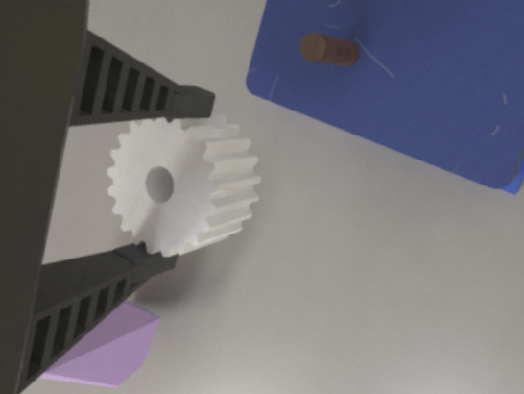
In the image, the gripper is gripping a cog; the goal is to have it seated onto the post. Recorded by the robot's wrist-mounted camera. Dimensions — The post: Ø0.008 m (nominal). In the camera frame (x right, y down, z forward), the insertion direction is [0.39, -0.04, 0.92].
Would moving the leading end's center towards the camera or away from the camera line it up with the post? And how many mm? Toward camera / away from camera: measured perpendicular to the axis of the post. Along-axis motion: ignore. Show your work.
Leading end at (206, 176), post at (312, 46)
Gap along the axis ≈ 14.5 mm
Pushed straight on, it lands at (239, 170)
Its miss has a component of 75.5 px away from the camera
Scale that way ≈ 2.95 px/mm
Offset = 75.5 / 2.95 = 25.6 mm
So: Towards, 25.6 mm
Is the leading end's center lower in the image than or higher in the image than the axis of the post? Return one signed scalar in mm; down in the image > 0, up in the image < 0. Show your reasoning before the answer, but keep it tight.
Leading end at (206, 176), post at (312, 46)
Gap along the axis ≈ 14.5 mm
Pushed straight on, it lands at (239, 170)
Its miss has a component of 122.0 px down in the image
Scale that way ≈ 3.49 px/mm
Offset = 122.0 / 3.49 = 35.0 mm
So: 35.0
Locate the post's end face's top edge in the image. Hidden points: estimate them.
(312, 32)
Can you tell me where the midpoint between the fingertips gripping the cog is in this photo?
(183, 178)
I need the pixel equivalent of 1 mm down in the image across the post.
3.6
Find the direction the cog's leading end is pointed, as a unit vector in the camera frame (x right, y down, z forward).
[0.39, -0.04, 0.92]
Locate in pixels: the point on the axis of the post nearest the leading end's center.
(283, 41)
